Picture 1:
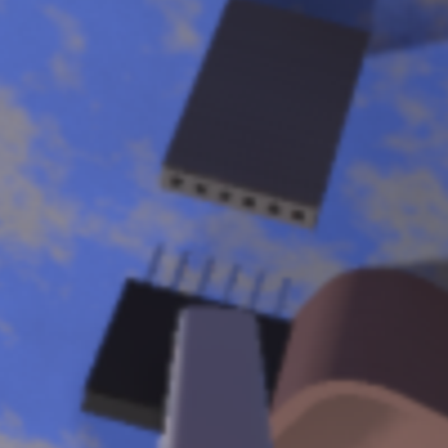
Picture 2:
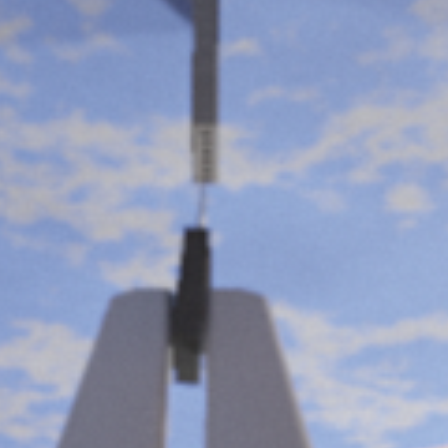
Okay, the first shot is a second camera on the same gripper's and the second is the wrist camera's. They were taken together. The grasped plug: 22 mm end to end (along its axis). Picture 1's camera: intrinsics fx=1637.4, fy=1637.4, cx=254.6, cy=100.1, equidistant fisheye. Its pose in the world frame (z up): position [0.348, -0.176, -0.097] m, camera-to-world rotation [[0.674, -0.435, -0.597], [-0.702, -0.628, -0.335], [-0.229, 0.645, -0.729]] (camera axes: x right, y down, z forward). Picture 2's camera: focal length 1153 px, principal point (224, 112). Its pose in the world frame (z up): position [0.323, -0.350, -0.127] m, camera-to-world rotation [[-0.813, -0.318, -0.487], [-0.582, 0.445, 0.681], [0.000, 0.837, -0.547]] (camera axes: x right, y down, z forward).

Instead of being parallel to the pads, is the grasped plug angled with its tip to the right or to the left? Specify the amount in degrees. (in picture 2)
Right, 6°

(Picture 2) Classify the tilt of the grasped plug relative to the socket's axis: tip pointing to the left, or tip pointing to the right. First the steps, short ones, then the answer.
Tip at (204, 210)
20 mm back along its center line: (187, 349)
If it were straight, that would be at (203, 350)
The difference has a component of 15.9 px to the left
At about 7.96 px/mm, that's 15.9 / 7.96 = 2.0 mm
Its rear end leans asin(2.0 / 20) = 6° that way, so its tip points to the right
Final answer: Right
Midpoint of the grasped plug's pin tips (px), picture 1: (223, 263)
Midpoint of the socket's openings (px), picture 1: (237, 199)
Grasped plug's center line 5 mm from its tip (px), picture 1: (212, 297)
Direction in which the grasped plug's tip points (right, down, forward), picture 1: [0.20, -0.57, 0.79]
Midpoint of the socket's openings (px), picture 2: (205, 157)
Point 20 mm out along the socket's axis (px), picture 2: (204, 288)
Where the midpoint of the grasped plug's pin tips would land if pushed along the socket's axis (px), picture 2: (205, 154)
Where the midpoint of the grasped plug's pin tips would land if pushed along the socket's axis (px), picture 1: (245, 201)
